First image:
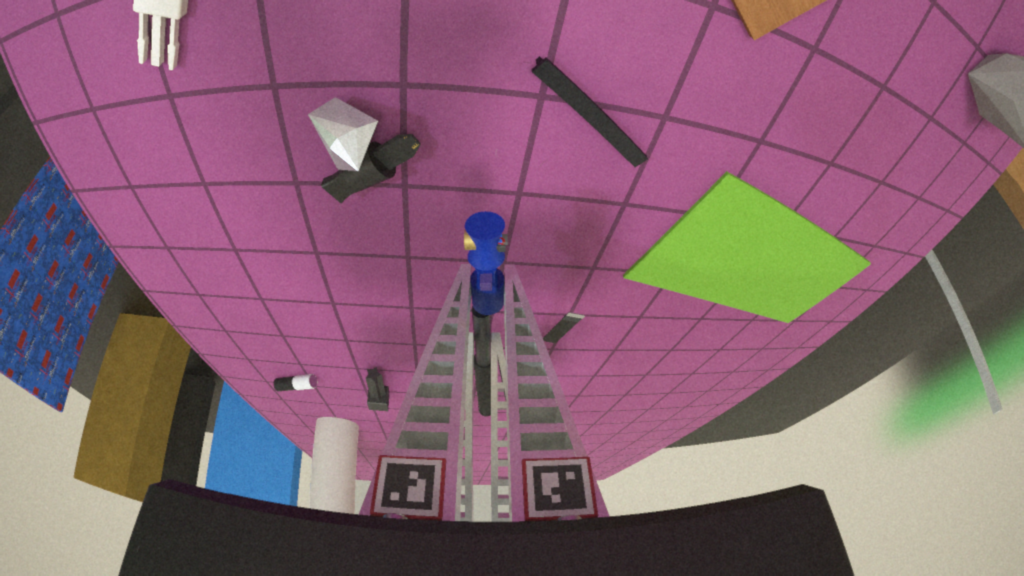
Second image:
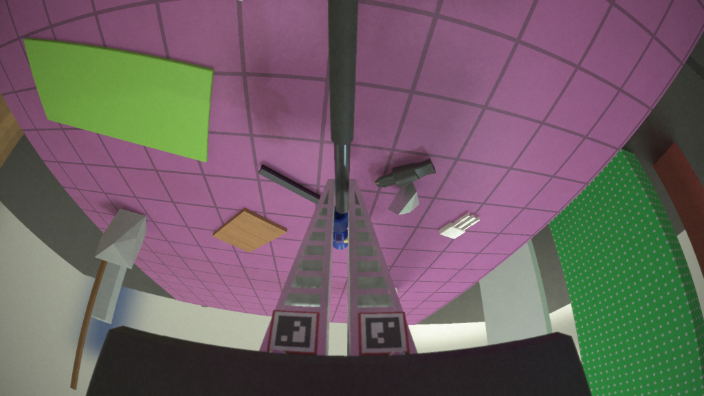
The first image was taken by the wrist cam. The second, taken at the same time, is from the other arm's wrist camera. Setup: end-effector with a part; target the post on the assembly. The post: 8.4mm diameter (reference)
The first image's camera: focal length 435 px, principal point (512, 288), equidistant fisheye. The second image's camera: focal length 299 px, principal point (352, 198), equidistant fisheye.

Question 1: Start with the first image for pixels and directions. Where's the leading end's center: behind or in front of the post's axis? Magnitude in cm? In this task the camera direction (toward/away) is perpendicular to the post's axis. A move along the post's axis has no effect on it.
0.00 cm

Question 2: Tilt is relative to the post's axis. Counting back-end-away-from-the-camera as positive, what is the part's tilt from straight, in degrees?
6 degrees

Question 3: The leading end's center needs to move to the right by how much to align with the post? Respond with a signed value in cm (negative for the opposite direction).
-0.28

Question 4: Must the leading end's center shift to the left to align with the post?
yes

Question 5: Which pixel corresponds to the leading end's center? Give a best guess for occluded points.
(488, 301)

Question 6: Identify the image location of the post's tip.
(481, 309)

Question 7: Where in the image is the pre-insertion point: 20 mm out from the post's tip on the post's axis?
(480, 284)

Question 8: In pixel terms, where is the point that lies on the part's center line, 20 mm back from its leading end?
(486, 270)

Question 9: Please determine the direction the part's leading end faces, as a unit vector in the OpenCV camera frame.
[-0.02, 0.60, 0.80]

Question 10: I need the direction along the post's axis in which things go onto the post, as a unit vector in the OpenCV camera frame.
[-0.04, 0.51, 0.86]

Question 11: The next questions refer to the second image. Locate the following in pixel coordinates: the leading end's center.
(337, 213)

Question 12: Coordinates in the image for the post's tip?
(342, 208)

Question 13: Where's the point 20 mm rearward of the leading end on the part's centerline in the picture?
(339, 228)

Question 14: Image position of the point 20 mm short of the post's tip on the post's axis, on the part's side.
(342, 226)

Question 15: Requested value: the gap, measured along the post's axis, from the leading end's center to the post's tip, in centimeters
0.60

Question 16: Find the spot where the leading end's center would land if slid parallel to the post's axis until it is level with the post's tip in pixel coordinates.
(337, 208)

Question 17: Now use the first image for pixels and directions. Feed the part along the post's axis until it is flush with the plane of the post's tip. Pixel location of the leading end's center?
(488, 308)
